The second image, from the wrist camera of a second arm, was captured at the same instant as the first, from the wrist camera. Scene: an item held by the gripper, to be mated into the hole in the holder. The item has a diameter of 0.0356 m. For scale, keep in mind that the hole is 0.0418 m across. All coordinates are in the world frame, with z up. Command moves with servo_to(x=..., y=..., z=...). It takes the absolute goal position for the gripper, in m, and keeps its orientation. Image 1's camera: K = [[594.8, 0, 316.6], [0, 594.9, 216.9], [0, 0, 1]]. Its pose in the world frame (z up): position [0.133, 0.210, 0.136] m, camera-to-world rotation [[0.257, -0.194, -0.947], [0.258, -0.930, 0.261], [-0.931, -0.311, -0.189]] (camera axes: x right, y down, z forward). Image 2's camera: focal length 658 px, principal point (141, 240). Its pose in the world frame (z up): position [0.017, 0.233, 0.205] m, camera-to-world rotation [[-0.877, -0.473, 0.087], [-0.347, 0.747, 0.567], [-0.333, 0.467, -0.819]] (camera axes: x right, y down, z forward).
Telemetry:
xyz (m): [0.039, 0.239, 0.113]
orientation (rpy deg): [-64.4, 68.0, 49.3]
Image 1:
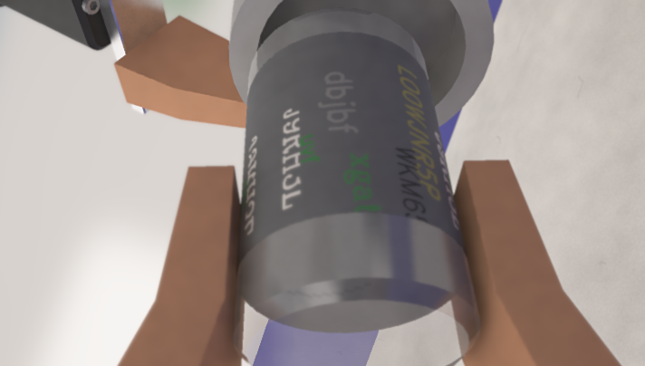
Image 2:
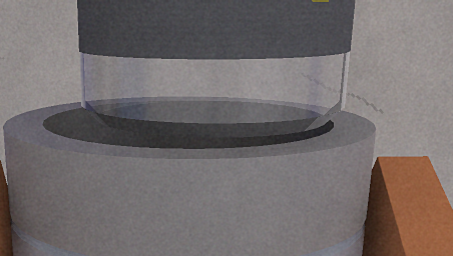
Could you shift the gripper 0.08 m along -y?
servo_to(x=0.039, y=0.159, z=0.113)
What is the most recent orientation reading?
[-64.4, 68.0, 49.3]
